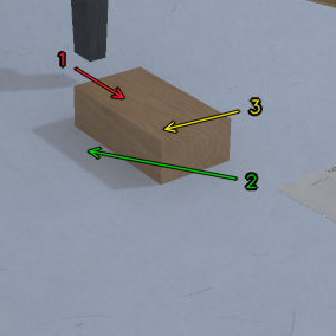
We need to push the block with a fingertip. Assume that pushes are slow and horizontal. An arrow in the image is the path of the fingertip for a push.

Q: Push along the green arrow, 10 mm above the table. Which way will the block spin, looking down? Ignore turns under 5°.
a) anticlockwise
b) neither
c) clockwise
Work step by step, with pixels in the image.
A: The push goes from (235, 178) to (89, 151).
In the image, it goes mostly left.
The center of mass is at (149, 122).
The push's line passes below the center of mass.
Pushing left, below the center of mass, turns it clockwise.
Answer: c
